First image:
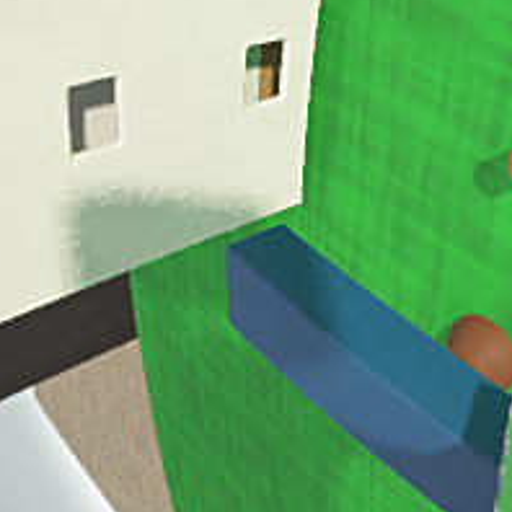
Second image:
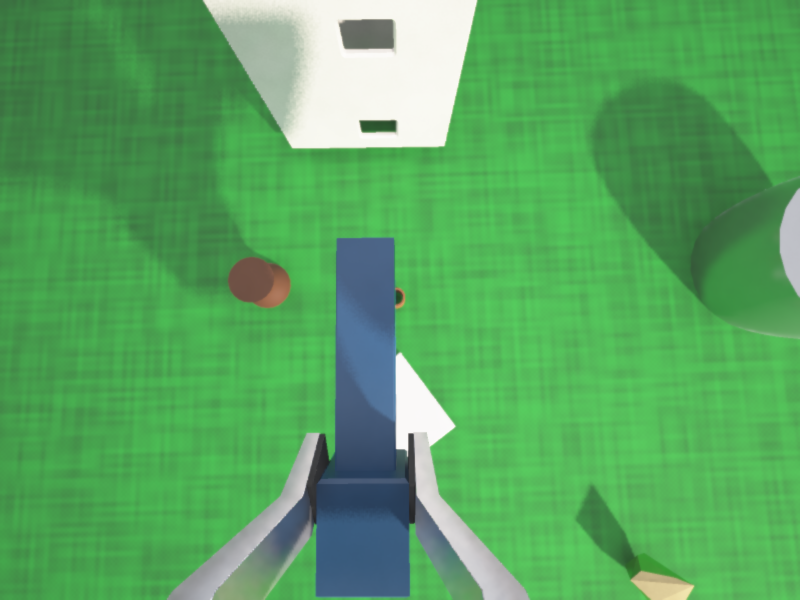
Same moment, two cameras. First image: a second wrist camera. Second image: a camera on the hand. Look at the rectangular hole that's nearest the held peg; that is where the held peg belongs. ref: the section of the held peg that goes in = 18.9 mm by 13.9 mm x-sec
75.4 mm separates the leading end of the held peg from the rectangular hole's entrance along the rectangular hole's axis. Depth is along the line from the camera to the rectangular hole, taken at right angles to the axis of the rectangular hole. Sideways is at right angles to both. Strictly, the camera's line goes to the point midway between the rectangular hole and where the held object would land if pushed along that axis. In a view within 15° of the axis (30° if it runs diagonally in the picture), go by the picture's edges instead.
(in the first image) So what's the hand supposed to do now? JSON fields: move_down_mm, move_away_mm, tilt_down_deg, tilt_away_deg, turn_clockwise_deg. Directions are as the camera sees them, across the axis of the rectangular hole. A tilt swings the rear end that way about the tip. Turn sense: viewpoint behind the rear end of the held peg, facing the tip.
{"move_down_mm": 0.0, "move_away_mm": -0.1, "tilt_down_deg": 0, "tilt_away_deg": 0, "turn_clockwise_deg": 0}
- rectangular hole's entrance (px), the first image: (95,118)
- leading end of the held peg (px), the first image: (255,274)
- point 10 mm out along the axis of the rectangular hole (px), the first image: (111,134)
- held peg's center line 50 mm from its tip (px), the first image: (441,428)
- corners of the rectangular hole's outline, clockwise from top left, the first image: (69,89), (118,77), (121,144), (73,159)
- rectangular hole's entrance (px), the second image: (367,39)
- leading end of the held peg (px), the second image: (367,243)
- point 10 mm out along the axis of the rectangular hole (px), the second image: (367,65)
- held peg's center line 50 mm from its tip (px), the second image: (367,391)
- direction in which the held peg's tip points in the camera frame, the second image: [-0.01, -1.00, 0.09]
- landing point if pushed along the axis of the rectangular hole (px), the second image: (366,39)
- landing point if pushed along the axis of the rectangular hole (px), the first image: (96,118)
